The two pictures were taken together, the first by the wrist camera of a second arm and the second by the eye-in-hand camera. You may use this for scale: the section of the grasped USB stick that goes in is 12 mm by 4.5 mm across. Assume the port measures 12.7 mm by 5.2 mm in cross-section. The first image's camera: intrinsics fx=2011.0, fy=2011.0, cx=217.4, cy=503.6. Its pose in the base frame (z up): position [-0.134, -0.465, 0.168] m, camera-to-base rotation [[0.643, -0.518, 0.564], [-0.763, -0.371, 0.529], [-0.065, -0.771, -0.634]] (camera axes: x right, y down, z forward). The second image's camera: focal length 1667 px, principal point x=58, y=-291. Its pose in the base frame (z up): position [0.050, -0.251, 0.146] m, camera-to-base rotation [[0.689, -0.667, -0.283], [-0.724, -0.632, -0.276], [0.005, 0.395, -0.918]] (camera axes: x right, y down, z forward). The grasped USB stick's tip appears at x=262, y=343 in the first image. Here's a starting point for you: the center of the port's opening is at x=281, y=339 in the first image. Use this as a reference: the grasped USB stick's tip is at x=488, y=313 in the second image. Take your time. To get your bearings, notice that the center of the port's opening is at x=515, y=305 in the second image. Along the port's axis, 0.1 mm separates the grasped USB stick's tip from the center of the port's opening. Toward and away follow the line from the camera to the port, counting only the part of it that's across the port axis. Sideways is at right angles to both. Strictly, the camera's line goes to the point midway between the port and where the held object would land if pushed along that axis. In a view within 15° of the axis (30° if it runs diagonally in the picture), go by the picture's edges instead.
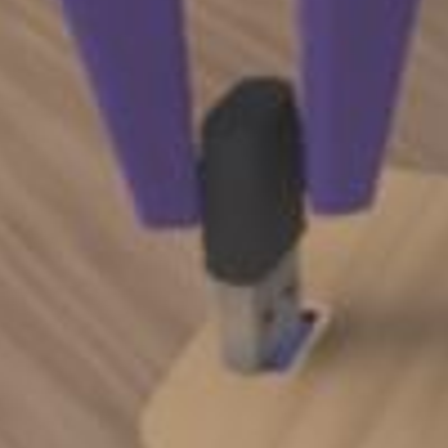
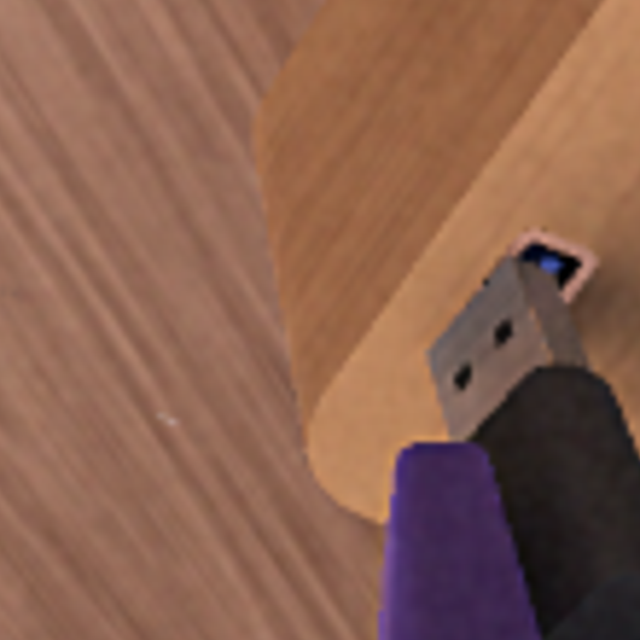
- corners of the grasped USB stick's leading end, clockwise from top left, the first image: x=268, y=310, x=304, y=318, x=257, y=377, x=220, y=368

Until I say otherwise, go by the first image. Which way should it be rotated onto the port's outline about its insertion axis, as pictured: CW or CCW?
CCW
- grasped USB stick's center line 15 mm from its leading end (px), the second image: x=538, y=463

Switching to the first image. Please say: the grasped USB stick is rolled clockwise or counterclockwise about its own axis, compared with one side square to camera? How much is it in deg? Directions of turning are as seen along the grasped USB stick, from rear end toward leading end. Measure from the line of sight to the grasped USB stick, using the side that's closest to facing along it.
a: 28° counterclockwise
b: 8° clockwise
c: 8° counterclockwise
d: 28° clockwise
d
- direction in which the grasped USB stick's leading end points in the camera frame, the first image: [0.06, 0.77, 0.63]
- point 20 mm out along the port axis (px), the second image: x=589, y=512
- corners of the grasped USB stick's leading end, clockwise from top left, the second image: x=510, y=251, x=556, y=273, x=468, y=372, x=423, y=351
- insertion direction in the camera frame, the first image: [0.06, 0.77, 0.63]
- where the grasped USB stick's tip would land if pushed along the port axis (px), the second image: x=488, y=311

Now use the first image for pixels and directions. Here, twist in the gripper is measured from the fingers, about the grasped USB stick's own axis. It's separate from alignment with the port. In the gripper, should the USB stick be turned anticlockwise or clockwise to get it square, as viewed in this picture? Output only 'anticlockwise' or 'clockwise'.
anticlockwise

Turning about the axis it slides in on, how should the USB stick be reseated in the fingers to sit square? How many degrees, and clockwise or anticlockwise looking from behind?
30 degrees anticlockwise
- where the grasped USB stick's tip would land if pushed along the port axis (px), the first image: x=262, y=344
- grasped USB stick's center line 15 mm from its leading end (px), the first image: x=255, y=226

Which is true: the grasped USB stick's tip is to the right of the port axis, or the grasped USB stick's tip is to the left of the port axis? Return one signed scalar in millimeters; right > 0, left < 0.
-2.1

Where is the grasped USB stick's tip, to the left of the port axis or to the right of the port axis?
left
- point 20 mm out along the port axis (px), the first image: x=273, y=181
